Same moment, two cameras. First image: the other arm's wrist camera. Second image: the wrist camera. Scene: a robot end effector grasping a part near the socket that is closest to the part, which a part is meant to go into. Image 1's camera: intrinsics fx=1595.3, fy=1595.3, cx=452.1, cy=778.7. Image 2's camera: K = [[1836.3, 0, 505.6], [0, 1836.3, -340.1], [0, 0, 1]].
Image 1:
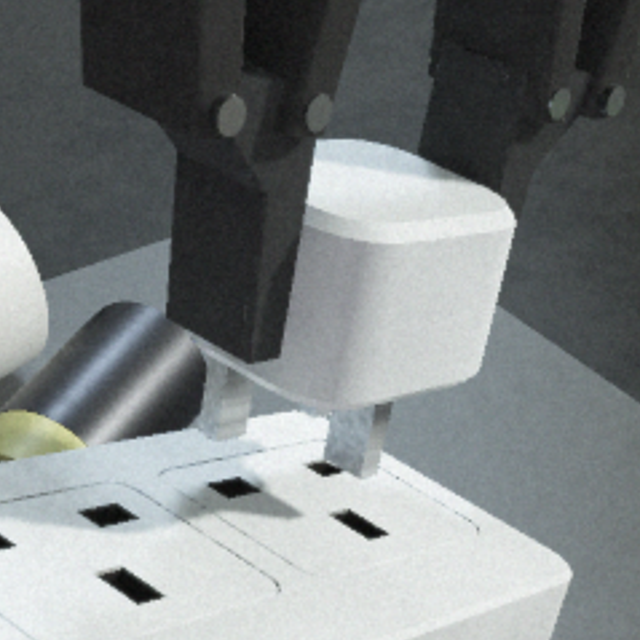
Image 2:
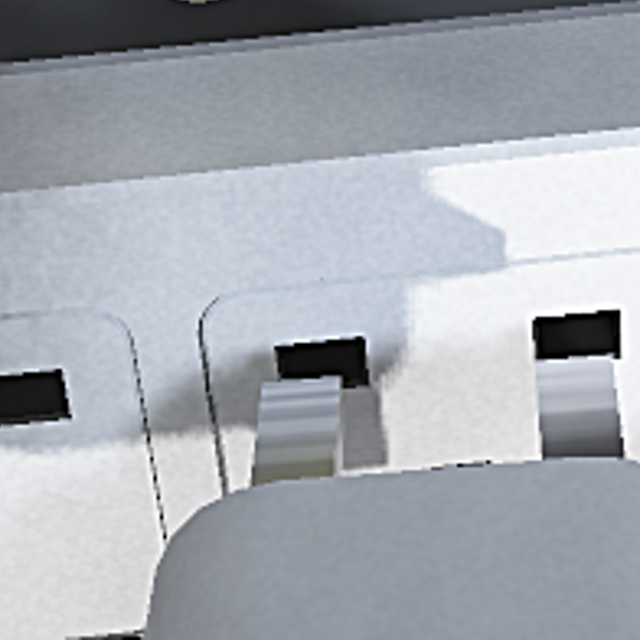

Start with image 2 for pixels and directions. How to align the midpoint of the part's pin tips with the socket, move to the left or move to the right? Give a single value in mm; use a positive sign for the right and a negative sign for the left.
+1
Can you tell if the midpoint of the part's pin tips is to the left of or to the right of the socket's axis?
left
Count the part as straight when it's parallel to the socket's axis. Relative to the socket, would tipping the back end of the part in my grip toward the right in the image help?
Yes
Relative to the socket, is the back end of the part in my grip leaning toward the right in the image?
No
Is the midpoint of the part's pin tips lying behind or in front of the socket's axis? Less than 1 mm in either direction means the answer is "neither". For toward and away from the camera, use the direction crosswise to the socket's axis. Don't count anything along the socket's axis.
in front
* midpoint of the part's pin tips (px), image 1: (314, 448)
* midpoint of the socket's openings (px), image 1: (324, 502)
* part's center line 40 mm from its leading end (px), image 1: (364, 192)
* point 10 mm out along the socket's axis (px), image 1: (338, 445)
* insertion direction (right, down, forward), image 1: [-0.26, 0.81, 0.53]
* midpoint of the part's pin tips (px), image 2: (448, 476)
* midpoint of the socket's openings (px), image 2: (458, 439)
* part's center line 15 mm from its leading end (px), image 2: (449, 626)
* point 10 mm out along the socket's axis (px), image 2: (465, 528)
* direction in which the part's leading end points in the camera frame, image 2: [-0.04, -0.34, 0.94]
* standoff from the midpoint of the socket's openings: 8 mm
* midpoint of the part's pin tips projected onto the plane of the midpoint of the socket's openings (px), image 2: (443, 407)
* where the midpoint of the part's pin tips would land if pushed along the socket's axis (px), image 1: (303, 493)
